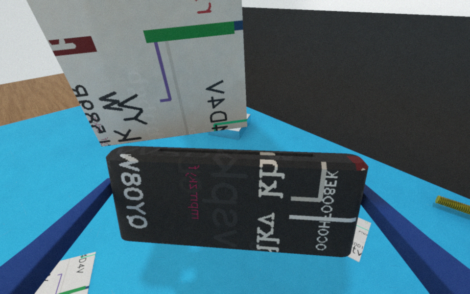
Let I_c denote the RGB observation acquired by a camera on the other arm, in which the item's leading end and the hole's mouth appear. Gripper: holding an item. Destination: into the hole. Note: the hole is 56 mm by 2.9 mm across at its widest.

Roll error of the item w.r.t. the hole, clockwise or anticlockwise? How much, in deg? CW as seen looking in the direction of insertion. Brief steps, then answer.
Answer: Across its leading end, its midline runs from (106, 145) to (243, 126)
Matched to the hole, that would run from (112, 136) to (244, 135)
So it's rolled about 13° anticlockwise
Answer: 13° anticlockwise
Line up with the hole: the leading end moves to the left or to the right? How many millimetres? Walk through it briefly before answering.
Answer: Leading end at (176, 136), hole at (233, 152)
Gap along the axis ≈ 4.5 mm
Pushed straight in, it lands at (177, 147)
Its miss has a component of 56.5 px to the left
Scale that way ≈ 2.72 px/mm
Offset = 56.5 / 2.72 = 20.8 mm
Answer: 20.8 mm right
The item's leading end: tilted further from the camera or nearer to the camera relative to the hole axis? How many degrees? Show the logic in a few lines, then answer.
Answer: If it were straight, the item would be seen about 75° from end-on
It's seen about 58° from end-on
Its tail end leans 75 - 58 = 17° nearer to the camera, so its leading end points further from the camera
Answer: 17° further
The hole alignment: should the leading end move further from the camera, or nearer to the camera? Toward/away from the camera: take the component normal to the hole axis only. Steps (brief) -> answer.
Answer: Leading end at (176, 136), hole at (233, 152)
Gap along the axis ≈ 4.5 mm
Pushed straight in, it lands at (177, 147)
Its miss has a component of 7.4 px further from the camera
Scale that way ≈ 0.88 px/mm
Offset = 7.4 / 0.88 = 8.4 mm
Answer: Nearer
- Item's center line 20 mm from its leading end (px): (162, 84)
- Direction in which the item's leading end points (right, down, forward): [0.07, 0.79, 0.61]
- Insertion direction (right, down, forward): [0.00, 0.94, 0.33]
